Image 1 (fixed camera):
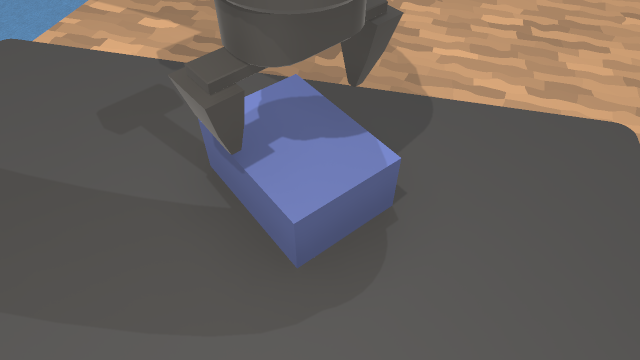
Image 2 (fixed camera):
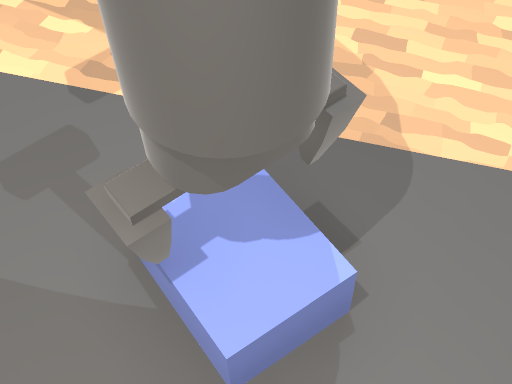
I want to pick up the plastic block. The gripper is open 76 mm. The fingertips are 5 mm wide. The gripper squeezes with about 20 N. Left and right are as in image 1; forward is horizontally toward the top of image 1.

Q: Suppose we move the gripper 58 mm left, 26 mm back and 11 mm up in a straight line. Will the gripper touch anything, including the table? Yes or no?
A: No
